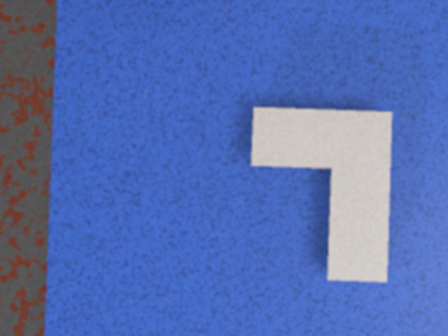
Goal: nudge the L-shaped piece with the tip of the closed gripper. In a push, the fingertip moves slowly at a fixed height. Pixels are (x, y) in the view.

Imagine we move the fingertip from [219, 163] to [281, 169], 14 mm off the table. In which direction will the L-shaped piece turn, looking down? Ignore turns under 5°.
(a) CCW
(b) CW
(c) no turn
c
